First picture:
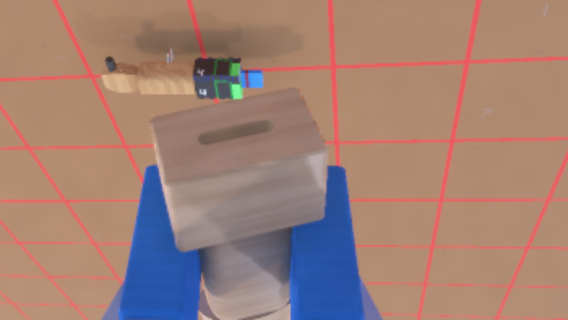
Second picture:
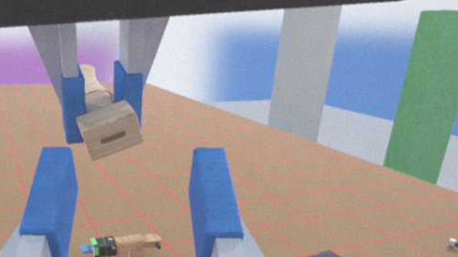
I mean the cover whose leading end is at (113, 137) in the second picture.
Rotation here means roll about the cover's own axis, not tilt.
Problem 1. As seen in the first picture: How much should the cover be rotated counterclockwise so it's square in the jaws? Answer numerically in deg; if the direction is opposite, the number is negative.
-16
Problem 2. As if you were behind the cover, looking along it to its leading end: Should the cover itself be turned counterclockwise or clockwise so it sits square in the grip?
Counterclockwise
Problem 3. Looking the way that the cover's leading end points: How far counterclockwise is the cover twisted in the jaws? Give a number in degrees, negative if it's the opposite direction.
-16
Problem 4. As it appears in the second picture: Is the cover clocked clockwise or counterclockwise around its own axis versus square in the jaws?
Counterclockwise
